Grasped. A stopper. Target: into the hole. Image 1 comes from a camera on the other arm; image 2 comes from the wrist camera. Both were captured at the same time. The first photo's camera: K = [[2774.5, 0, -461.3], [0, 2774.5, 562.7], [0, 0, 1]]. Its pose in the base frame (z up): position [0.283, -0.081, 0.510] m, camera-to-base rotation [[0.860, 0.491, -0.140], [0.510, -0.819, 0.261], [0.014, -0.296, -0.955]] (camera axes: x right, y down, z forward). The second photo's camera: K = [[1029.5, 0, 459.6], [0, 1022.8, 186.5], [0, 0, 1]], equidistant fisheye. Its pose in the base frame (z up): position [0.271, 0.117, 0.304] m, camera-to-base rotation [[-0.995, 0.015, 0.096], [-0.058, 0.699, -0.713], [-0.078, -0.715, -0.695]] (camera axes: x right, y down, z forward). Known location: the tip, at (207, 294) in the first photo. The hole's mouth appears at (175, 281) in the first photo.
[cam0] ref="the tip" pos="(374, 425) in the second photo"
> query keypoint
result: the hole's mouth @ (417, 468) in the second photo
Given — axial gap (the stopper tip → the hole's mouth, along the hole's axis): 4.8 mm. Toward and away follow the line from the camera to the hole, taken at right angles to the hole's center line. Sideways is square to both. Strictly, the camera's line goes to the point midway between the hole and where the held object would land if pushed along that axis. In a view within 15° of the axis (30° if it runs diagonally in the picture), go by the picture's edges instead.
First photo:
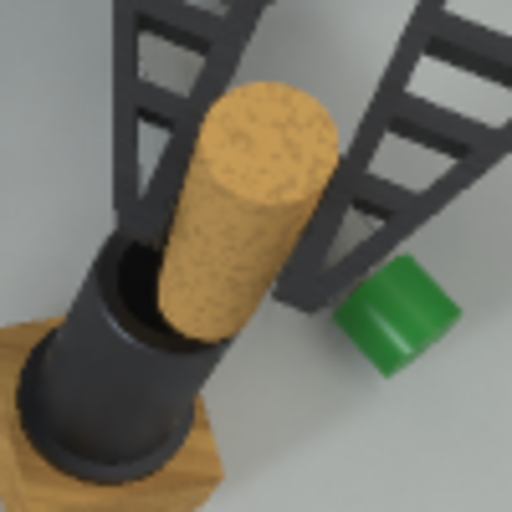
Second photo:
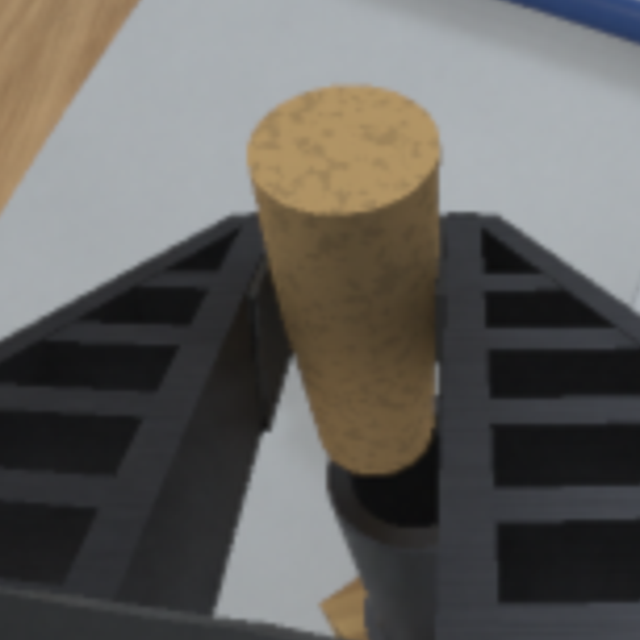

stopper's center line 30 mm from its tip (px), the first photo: (257, 172)
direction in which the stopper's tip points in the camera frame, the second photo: [0.00, 0.72, 0.70]
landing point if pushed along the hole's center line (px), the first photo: (197, 311)
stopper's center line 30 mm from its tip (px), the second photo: (349, 209)

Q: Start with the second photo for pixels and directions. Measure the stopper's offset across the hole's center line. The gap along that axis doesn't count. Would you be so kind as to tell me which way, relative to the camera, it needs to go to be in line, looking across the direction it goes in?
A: Toward the camera

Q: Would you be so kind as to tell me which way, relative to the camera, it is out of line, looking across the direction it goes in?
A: Away from the camera
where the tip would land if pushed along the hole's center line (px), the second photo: (381, 450)
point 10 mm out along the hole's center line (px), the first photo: (196, 246)

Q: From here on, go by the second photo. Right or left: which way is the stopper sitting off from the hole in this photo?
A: left

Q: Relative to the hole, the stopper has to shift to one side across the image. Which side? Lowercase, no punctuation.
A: right
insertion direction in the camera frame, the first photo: [-0.01, 0.30, 0.96]

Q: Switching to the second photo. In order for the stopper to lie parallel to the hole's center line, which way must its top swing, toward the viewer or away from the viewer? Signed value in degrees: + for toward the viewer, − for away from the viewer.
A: -1

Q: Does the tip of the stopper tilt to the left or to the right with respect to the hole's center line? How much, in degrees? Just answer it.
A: left, 4 degrees

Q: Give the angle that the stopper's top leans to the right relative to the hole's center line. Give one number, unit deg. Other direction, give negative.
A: +4
